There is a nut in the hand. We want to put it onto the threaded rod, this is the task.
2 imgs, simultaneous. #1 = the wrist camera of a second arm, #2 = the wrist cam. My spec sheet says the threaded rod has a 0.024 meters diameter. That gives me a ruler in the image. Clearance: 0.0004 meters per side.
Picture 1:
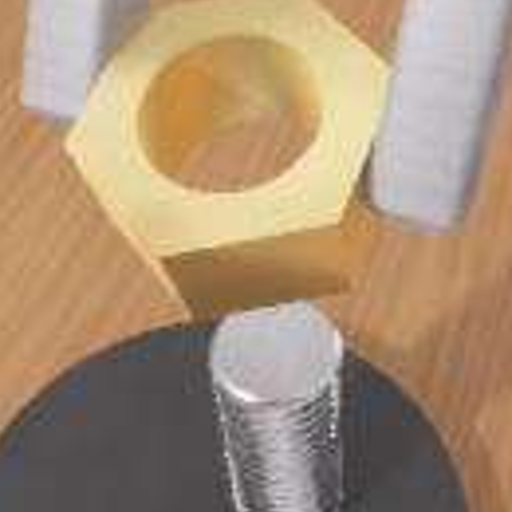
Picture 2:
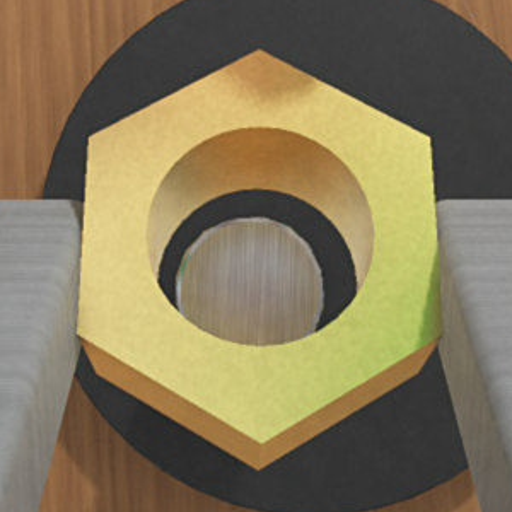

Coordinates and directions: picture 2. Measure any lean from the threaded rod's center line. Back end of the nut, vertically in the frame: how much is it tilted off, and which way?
14°, up

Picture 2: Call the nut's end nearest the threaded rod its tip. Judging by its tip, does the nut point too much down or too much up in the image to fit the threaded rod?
down
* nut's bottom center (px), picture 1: (256, 189)
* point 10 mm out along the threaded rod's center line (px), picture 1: (272, 312)
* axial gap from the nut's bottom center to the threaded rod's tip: 40.4 mm
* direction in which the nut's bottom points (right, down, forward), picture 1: [0.15, 0.46, 0.88]
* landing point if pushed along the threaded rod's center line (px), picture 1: (270, 343)
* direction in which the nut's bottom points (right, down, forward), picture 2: [-0.02, 0.44, 0.90]

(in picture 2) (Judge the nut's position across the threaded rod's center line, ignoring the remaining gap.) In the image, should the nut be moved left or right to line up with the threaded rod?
Left

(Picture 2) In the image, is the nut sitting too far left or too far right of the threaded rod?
Right
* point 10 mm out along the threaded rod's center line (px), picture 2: (249, 289)
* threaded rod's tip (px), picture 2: (249, 291)

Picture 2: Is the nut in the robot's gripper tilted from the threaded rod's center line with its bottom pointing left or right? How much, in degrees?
left, 1 degree

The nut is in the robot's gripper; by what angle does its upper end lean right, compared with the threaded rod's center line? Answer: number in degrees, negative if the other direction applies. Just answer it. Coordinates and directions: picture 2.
1
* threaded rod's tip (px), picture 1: (275, 345)
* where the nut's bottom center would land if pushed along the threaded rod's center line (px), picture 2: (256, 292)
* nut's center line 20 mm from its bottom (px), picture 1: (230, 112)
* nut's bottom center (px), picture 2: (257, 283)
